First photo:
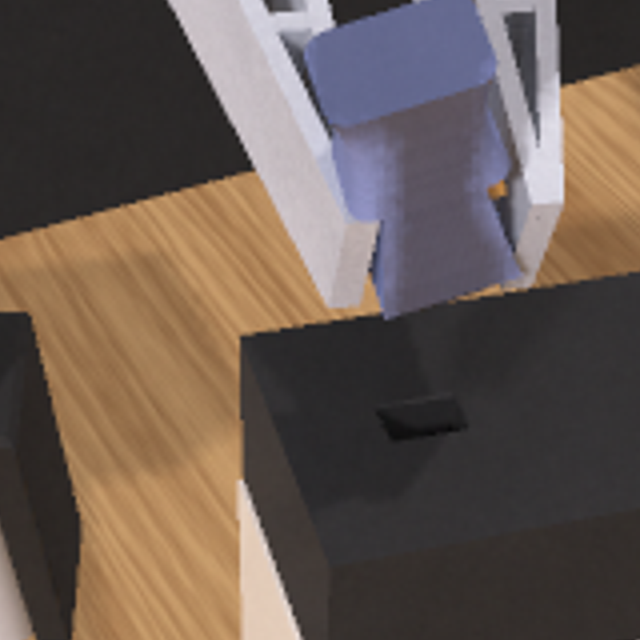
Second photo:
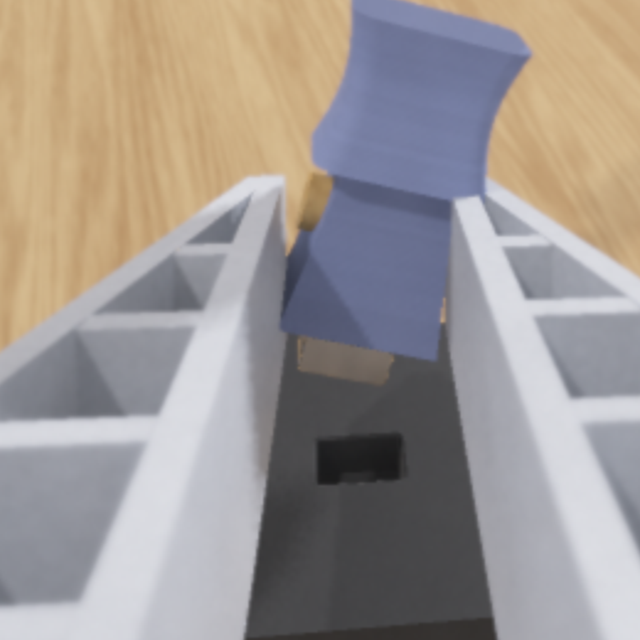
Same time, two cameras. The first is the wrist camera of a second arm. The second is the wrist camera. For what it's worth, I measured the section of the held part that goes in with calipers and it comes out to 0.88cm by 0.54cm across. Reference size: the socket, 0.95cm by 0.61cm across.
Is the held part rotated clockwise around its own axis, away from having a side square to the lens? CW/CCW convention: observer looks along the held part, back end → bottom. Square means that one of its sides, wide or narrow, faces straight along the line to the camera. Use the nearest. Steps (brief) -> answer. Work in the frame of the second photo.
Across its bottom, its midline runs from (299, 357) to (381, 372)
Square to the camera, that would run from (299, 353) to (380, 376)
So it's rolled about 9° counterclockwise
Answer: No
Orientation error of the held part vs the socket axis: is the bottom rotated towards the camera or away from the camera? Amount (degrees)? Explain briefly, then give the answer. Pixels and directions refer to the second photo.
If it were straight, the held part would be seen about 45° from end-on
It's seen about 61° from end-on
Its back end leans 61 - 45 = 16° away from the camera, so its bottom points towards the camera
Answer: 16° towards
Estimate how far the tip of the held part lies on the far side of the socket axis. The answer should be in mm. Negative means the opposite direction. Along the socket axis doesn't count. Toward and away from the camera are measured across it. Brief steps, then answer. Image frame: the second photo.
The second photo: bottom at (340, 364), socket at (359, 458)
The first photo: bottom at (442, 283), socket at (422, 417)
Let g be the gap along the axis, d the offset away from the second photo's camera, and s the offset to the right in the second photo
s ≈ -2.1 mm
In the second photo it looks 8.8 mm out along the axis: 0.65 g + 0.76 d + 0.01 s = 8.8
In the first photo it looks 14.9 mm out along the axis: 0.75 g - 0.63 d - 0.2 s = 14.9
Solving: g = 16.9 mm, d = -2.9 mm
Answer: -2.9
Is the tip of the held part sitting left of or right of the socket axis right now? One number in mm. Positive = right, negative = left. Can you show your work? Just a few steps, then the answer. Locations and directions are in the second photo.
Bottom at (340, 364), socket at (359, 458)
Gap along the axis ≈ 16.8 mm
Pushed straight in, it lands at (339, 480)
Its miss has a component of 19.6 px left
Scale that way ≈ 9.27 px/mm
Offset = 19.6 / 9.27 = 2.1 mm
Answer: -2.1
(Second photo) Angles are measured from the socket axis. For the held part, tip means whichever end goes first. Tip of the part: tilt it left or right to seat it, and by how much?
Right by 14°
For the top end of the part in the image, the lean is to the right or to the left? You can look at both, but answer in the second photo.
right
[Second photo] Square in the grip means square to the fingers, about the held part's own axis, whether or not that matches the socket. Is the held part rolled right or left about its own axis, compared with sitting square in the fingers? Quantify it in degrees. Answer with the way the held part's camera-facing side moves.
2° right
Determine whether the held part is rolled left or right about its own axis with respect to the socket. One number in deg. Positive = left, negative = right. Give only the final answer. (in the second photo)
+3
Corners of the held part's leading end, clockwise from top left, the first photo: (400, 276), (472, 254), (485, 290), (412, 312)
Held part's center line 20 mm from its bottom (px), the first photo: (420, 168)
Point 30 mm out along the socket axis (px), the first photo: (438, 200)
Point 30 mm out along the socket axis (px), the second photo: (363, 242)
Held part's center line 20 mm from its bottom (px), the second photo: (393, 182)
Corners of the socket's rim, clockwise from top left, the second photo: (315, 439), (400, 434), (405, 477), (316, 483)
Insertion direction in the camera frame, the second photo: [-0.06, 0.87, 0.50]
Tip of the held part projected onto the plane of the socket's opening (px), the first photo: (433, 399)
